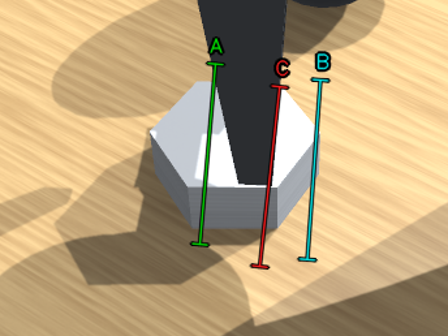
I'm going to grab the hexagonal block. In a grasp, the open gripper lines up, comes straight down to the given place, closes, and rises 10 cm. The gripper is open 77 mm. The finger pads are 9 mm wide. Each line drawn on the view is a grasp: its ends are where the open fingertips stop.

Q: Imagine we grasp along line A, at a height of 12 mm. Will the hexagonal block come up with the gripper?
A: Yes.
